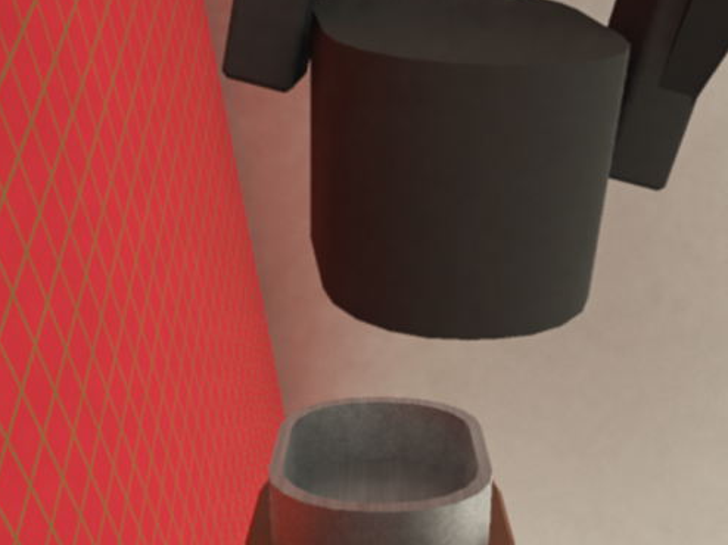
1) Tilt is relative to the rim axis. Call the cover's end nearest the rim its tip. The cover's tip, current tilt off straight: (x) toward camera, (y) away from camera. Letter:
y
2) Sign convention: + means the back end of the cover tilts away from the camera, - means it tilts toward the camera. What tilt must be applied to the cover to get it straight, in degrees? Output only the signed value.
+11
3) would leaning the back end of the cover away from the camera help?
yes
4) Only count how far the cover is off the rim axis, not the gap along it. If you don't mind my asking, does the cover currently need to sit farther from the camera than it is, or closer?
closer
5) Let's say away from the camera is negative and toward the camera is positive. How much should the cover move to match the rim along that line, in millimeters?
+5 mm
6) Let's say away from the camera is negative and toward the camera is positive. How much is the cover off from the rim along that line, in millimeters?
-5 mm
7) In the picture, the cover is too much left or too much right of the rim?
Too much right
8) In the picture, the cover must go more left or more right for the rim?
More left
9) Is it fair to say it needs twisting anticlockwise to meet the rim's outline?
No
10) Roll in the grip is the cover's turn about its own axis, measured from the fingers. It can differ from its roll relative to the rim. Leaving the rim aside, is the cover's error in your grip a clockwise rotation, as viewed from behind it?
No
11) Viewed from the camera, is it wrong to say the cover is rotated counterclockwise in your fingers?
No
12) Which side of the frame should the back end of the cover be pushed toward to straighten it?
Left
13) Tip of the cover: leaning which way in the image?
Left
